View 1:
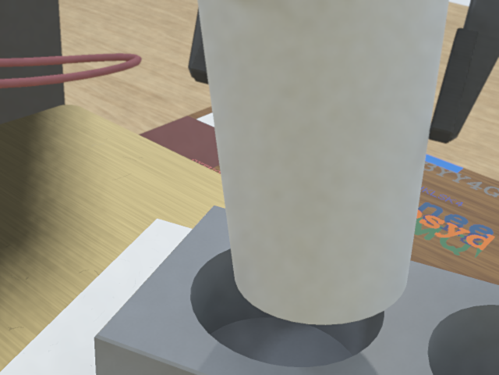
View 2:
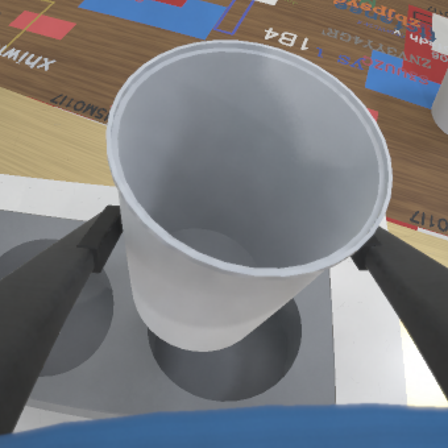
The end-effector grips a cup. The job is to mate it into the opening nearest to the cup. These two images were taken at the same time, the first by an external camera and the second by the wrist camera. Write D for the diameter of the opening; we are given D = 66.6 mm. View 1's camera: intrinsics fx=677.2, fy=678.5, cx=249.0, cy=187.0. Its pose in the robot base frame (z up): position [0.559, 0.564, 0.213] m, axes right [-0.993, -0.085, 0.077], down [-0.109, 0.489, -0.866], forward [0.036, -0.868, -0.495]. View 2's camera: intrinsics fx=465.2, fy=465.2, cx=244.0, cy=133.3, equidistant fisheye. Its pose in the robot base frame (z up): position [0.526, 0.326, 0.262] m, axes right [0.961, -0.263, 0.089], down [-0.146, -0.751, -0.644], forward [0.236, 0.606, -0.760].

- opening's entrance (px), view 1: [287, 296]
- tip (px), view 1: [319, 270]
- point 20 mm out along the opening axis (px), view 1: [293, 248]
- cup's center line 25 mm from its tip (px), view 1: [320, 199]
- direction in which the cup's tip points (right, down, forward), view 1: [0.04, 0.89, 0.45]
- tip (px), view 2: [199, 286]
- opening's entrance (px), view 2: [225, 326]
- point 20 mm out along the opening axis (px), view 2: [227, 311]
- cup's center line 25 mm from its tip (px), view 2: [209, 261]
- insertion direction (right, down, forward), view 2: [-0.09, 0.64, 0.76]
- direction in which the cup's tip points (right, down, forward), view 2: [-0.22, 0.63, 0.75]
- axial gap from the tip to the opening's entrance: 2.15 cm
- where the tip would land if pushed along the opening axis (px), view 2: [199, 304]
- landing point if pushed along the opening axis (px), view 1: [311, 323]
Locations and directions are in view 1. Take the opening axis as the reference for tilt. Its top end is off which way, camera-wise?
Away from the camera.
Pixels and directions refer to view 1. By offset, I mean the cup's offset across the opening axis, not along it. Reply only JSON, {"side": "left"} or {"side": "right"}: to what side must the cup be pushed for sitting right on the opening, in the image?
{"side": "left"}
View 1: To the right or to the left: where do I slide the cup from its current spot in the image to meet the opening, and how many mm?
To the left, 9.3 mm
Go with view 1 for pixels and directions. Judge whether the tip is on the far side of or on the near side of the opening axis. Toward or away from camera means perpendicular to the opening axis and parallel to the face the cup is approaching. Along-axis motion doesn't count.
near side
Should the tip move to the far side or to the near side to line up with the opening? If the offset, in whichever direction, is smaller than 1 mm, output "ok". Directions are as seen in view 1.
far side
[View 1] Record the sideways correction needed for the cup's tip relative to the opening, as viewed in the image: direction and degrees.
Left, 7°
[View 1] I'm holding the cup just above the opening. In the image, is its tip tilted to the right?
Yes
